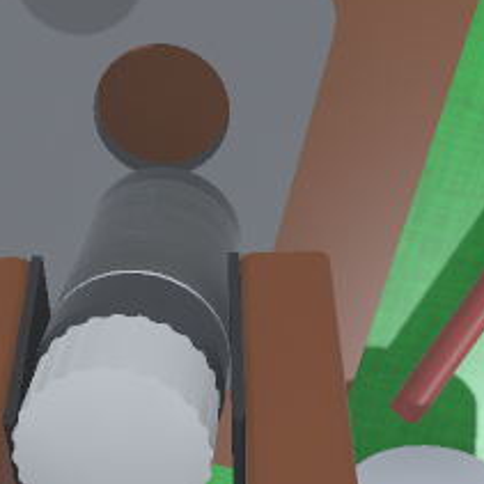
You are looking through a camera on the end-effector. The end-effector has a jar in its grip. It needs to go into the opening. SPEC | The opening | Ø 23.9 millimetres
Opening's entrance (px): [161, 111]
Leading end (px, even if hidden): [166, 233]
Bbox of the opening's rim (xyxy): [93, 44, 229, 176]
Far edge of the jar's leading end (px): [157, 288]
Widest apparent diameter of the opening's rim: 137 px
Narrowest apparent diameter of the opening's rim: 131 px
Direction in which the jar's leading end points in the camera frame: [0.04, -0.46, 0.89]
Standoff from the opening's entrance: 40.7 mm
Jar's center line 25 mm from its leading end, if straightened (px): [156, 306]
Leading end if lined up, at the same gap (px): [146, 193]
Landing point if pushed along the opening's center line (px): [178, 147]
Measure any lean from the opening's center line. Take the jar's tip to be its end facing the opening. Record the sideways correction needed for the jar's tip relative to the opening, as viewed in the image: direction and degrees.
Left, 2.4°
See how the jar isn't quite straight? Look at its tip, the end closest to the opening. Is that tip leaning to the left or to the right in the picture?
Right
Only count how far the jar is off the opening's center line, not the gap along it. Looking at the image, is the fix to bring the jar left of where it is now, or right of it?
The fix is to bring it left.
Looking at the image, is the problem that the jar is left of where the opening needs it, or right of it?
It's right of it.
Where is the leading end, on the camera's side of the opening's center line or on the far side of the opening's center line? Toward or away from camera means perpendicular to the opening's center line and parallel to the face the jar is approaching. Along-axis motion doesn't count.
Far side
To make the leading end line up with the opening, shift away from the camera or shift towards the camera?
Towards
